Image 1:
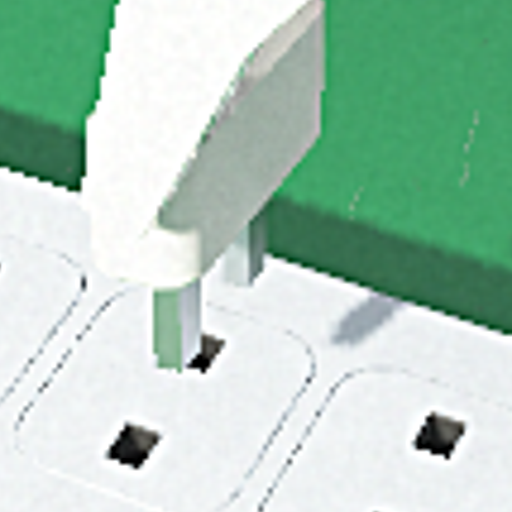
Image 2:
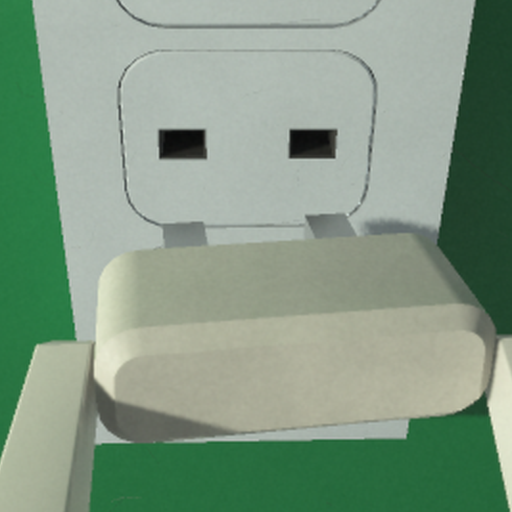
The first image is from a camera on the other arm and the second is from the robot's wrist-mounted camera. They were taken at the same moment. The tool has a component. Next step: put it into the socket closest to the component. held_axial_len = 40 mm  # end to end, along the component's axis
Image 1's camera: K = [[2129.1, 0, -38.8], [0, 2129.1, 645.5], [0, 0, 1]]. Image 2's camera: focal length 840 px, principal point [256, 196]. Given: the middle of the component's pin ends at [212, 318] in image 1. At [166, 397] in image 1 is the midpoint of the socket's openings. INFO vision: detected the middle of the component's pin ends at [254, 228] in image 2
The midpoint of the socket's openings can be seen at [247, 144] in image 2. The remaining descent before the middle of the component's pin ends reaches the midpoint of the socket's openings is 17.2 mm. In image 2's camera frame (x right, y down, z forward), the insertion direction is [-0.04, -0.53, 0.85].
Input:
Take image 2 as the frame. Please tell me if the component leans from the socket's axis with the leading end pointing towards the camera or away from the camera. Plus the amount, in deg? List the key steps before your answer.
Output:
Leading end at [254, 228]
30 mm back along its center line: [288, 335]
If it were straight, that would be at [262, 362]
The difference has a component of 23.6 px towards the camera
At about 6.04 px/mm, that's 23.6 / 6.04 = 3.9 mm
Its back end leans asin(3.9 / 30) = 7° that way, so its leading end points away from the camera
So: 7° away
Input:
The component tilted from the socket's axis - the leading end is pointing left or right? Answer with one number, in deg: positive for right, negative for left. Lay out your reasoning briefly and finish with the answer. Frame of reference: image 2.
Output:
Leading end at [254, 228]
30 mm back along its center line: [288, 335]
If it were straight, that would be at [262, 362]
The difference has a component of 27.2 px right
At about 8.07 px/mm, that's 27.2 / 8.07 = 3.4 mm
Its back end leans asin(3.4 / 30) = 7° that way, so its leading end points left
So: -7
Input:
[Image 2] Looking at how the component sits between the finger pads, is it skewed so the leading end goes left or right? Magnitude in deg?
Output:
6° left
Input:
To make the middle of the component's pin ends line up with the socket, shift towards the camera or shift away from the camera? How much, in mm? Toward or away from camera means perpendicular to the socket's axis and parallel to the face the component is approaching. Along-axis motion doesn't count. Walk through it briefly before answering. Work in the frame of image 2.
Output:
Image 2: leading end at [254, 228], socket at [247, 144]
Image 1: leading end at [212, 318], socket at [166, 397]
Let g be the gap along the axis, d the offset away from image 2's camera, and s the offset to the right in image 2
s ≈ 0.2 mm
In image 2 it looks 13.1 mm out along the axis: 0.48 g + 0.88 d = 13.1
In image 1 it looks 11.2 mm out along the axis: 0.72 g - 0.22 d + 0.66 s = 11.2
Solving: g = 17.1 mm, d = 5.6 mm
So: 5.6 mm towards
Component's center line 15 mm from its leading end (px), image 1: [210, 223]
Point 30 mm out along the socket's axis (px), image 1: [179, 236]
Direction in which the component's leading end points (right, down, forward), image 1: [0.09, 0.74, 0.67]
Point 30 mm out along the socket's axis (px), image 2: [253, 246]
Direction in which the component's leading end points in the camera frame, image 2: [-0.14, -0.40, 0.90]
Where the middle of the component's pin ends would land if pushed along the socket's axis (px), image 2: [250, 172]
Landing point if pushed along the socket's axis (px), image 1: [203, 407]
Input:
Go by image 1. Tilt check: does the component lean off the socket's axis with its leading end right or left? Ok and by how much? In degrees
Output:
5° right
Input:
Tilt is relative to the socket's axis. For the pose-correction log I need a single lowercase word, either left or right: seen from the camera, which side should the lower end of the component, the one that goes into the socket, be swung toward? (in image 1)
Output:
left
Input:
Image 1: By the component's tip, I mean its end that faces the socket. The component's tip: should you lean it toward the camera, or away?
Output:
away
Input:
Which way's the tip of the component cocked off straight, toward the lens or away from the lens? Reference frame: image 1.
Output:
Toward
